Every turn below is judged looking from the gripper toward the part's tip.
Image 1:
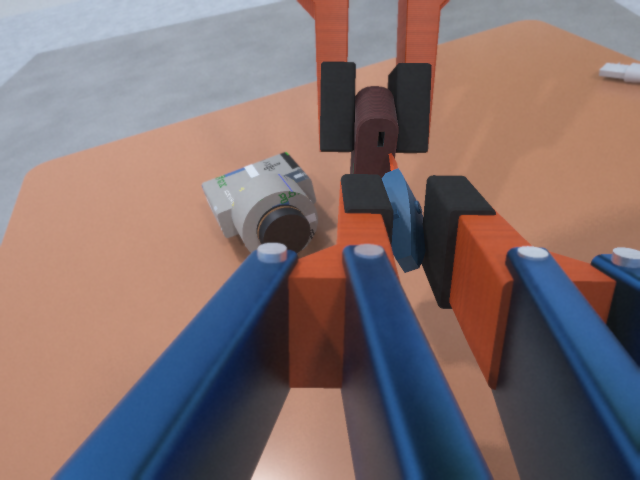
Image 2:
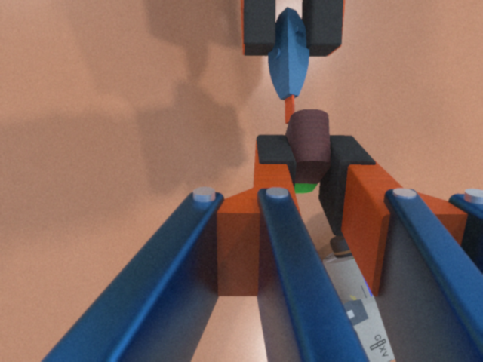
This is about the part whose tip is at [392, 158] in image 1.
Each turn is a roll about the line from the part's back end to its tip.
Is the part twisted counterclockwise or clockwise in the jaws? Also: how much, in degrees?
29° counterclockwise
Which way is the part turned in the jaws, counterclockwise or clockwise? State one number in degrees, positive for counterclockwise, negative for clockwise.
29
